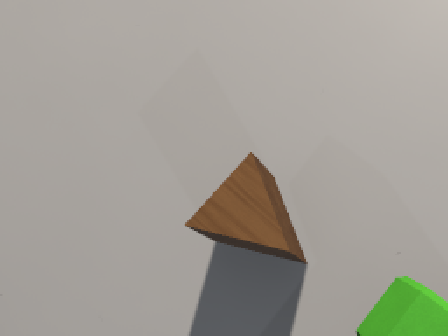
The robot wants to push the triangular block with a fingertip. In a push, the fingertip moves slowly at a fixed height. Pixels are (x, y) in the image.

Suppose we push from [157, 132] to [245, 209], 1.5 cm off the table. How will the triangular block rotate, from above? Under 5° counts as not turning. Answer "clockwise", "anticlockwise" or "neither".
neither
